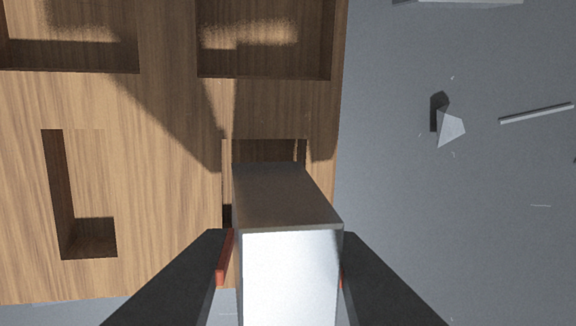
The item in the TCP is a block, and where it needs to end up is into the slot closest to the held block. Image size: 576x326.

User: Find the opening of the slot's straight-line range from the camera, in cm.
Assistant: 14.6 cm

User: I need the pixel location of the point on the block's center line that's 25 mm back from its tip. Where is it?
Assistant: [274, 237]

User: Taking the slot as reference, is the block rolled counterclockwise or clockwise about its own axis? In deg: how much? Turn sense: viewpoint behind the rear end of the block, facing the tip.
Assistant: 0.6° counterclockwise

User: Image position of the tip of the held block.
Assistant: [265, 205]

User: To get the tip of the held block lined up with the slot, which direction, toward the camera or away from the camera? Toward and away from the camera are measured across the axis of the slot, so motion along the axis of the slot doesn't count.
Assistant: toward

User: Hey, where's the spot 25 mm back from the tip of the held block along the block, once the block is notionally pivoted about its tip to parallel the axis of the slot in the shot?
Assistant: [274, 237]

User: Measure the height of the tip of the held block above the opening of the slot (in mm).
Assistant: 5

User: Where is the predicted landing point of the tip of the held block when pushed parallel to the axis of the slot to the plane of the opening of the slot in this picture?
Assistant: [263, 200]

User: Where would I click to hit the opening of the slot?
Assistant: [263, 191]

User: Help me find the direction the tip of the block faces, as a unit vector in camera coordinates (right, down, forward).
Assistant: [-0.18, -0.29, 0.94]

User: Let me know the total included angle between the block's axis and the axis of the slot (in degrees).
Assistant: 0.0
